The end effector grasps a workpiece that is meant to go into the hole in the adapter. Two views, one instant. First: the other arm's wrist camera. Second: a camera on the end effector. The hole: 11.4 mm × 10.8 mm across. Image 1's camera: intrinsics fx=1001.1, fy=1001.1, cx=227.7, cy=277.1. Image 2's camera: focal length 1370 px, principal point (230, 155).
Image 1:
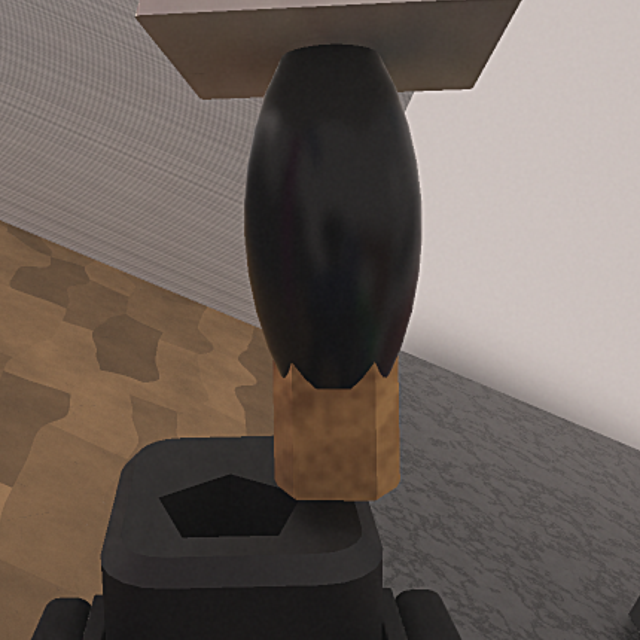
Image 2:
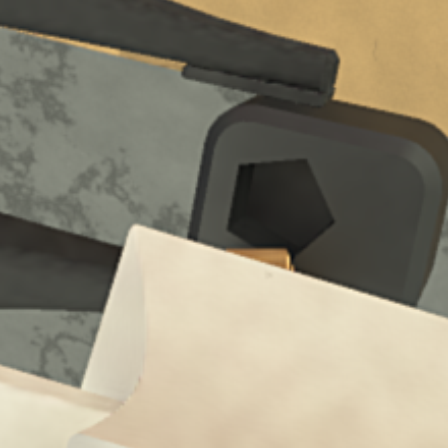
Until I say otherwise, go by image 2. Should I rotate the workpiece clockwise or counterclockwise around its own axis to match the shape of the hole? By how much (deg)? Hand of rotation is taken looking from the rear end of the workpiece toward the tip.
counterclockwise, 7 deg
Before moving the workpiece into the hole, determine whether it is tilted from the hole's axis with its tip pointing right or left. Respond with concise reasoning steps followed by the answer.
Tip at (256, 287)
30 mm back along its center line: (260, 404)
If it were straight, that would be at (170, 380)
The difference has a component of 87.4 px right
At about 12.06 px/mm, that's 87.4 / 12.06 = 7.2 mm
Its rear end leans asin(7.2 / 30) = 14° that way, so its tip points left
=> left
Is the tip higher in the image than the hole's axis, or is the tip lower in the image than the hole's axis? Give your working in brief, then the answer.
Tip at (256, 287), hole at (278, 208)
Gap along the axis ≈ 1.4 mm
Pushed straight in, it lands at (259, 283)
Its miss has a component of 76.3 px toward the bottom of the picture
Scale that way ≈ 9.58 px/mm
Offset = 76.3 / 9.58 = 8.0 mm
=> lower
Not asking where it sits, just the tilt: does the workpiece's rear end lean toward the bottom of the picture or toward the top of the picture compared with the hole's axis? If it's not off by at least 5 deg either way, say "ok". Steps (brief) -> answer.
Tip at (256, 287)
30 mm back along its center line: (260, 404)
If it were straight, that would be at (170, 380)
The difference has a component of 20.8 px toward the bottom of the picture
At about 11.92 px/mm, that's 20.8 / 11.92 = 1.7 mm
Its rear end leans asin(1.7 / 30) = 3° that way, so its tip points toward the top of the picture
=> ok
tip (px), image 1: (336, 489)
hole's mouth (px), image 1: (230, 506)
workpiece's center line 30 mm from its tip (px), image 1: (330, 100)
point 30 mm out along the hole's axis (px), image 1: (219, 115)
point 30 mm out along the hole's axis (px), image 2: (197, 281)
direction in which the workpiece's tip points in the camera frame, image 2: [0.01, -0.22, 0.98]
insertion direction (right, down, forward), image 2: [0.25, -0.16, 0.96]
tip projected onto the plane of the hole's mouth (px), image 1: (336, 506)
